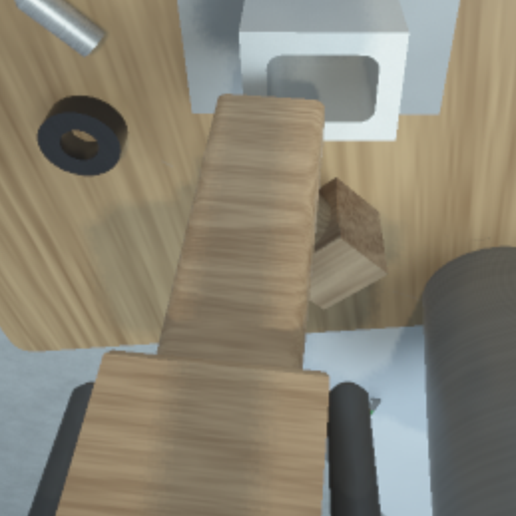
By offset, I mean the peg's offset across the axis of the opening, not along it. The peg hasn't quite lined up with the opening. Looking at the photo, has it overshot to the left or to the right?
It has overshot to the left.
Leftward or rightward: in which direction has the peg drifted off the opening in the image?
Leftward
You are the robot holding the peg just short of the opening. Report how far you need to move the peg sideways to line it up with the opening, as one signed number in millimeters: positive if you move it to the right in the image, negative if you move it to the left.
+13.7 mm
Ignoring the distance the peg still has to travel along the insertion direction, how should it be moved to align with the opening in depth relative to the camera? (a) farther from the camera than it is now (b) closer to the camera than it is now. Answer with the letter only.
b
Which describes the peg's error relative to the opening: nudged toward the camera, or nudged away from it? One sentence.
It's nudged away from the camera.
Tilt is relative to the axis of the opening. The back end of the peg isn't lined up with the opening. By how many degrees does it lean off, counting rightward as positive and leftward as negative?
-5°
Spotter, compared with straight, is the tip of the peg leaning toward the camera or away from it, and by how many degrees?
Toward the camera, 16°
